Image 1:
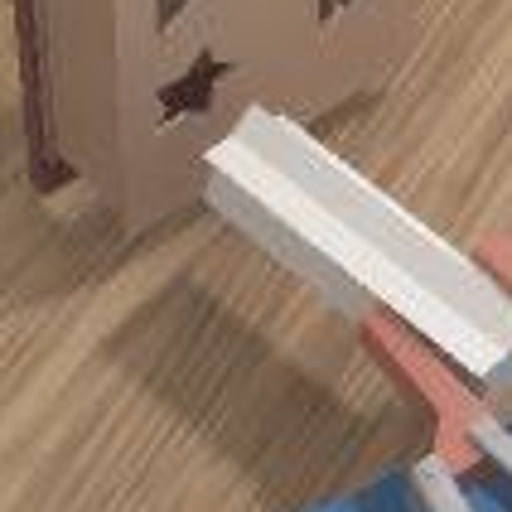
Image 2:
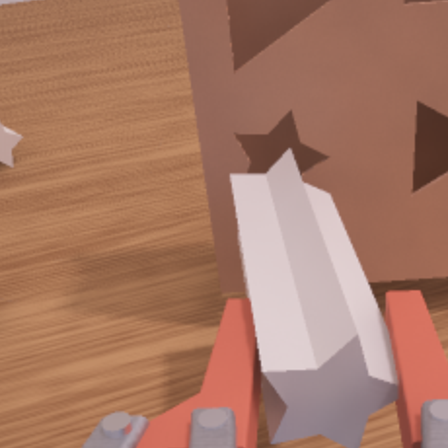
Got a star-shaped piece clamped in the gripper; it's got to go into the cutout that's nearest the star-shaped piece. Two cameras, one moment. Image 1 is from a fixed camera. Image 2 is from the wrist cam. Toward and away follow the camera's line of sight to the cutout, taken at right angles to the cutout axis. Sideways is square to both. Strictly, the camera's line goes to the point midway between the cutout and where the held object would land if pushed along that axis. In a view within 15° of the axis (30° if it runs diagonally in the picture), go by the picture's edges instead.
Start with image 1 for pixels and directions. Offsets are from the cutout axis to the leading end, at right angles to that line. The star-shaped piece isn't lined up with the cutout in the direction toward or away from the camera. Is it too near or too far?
Too far
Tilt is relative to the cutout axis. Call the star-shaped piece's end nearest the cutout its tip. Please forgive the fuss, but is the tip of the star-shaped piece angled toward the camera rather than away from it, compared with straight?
Yes
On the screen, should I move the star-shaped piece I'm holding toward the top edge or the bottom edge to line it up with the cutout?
top
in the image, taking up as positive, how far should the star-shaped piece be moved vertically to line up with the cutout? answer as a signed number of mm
+2.6 mm
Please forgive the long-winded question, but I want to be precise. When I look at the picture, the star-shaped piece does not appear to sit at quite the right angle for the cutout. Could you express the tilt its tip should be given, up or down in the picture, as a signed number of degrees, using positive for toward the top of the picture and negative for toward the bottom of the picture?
+5°
